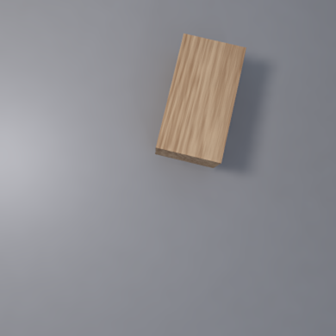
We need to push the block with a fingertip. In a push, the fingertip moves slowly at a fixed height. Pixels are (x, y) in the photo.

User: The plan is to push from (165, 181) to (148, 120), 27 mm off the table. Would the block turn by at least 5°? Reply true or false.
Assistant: true
